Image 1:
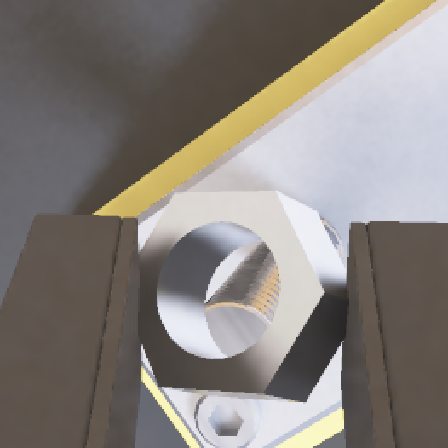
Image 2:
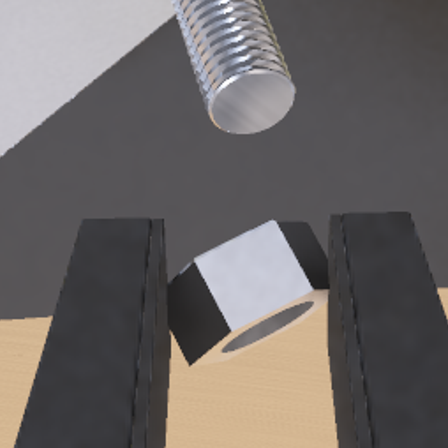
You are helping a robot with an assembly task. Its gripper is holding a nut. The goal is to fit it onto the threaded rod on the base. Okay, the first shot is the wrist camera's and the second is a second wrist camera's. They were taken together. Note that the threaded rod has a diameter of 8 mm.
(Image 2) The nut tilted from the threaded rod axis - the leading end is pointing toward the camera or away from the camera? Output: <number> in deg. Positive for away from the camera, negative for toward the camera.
-26
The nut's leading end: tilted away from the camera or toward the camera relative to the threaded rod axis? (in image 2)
Toward
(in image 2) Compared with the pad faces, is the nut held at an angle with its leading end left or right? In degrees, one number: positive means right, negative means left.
-26
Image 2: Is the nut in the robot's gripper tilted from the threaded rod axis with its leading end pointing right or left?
Left
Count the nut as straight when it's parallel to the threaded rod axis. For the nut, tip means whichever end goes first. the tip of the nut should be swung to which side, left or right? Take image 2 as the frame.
right
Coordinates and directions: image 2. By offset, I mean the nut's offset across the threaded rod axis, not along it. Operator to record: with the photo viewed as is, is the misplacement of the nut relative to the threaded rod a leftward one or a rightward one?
Leftward
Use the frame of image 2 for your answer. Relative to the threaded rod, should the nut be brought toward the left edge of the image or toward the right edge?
It should be brought toward the right edge.
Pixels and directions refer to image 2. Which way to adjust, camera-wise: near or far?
Near.
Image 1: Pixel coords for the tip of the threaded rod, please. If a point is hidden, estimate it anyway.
(231,350)
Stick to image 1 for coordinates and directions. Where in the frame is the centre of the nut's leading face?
(262,304)
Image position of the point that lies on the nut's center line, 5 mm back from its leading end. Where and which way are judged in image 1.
(229,293)
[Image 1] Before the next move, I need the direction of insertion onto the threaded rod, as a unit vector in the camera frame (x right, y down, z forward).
[0.34, -0.16, 0.92]
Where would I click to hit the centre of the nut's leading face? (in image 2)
(230,257)
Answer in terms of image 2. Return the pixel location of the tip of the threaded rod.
(252,104)
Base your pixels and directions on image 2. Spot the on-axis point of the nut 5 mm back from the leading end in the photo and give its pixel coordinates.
(257,308)
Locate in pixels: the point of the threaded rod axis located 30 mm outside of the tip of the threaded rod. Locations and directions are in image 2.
(352,386)
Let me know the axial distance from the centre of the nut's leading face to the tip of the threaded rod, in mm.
10.3 mm
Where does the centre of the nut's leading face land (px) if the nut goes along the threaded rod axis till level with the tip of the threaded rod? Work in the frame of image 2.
(204,170)
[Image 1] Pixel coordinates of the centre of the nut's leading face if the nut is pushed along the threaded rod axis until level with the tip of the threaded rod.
(291,264)
